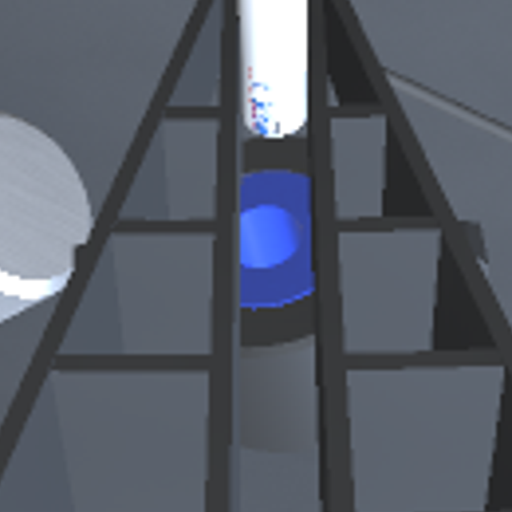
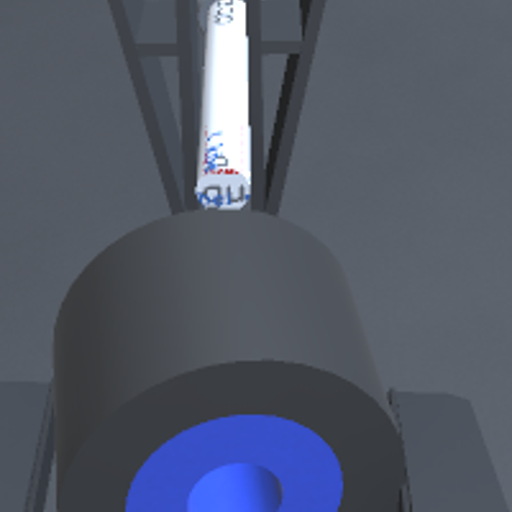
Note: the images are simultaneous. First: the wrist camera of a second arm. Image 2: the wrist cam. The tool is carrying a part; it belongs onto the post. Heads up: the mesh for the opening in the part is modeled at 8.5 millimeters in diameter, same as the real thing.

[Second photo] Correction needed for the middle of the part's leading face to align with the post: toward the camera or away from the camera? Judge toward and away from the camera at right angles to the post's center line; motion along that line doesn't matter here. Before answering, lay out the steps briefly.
The second photo: leading end at [205, 329], post at [223, 190]
The first photo: leading end at [263, 236], post at [274, 112]
Let g be the gap along the axis, d the offset away from the second photo's camera, and s the offset to the right in the second photo
s ≈ -1.3 mm
In the second photo it looks 13.9 mm out along the axis: 0.59 g + 0.81 d + 0.01 s = 13.9
In the first photo it looks 13.9 mm out along the axis: 0.67 g - 0.74 d - 0.05 s = 13.9
Solving: g = 22.0 mm, d = 1.2 mm
Answer: toward

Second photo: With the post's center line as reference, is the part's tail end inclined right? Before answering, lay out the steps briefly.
Leading end at [205, 329]
20 mm back along its center line: [232, 485]
If it were straight, that would be at [198, 487]
The difference has a component of 34.7 px right
At about 11.19 px/mm, that's 34.7 / 11.19 = 3.1 mm
Its tail end leans asin(3.1 / 20) = 9° that way, so its leading end points left
Answer: yes

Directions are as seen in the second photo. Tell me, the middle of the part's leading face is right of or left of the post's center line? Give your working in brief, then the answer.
Leading end at [205, 329], post at [223, 190]
Gap along the axis ≈ 21.9 mm
Pushed straight on, it lands at [212, 198]
Its miss has a component of 10.8 px left
Scale that way ≈ 8.52 px/mm
Offset = 10.8 / 8.52 = 1.3 mm
Answer: left
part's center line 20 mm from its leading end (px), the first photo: [291, 334]
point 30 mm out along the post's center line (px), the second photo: [216, 379]
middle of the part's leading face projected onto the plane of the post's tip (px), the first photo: [260, 104]

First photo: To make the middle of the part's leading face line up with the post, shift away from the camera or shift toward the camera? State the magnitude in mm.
toward, 1.1 mm

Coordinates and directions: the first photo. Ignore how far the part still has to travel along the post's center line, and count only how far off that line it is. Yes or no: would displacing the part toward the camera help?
Yes
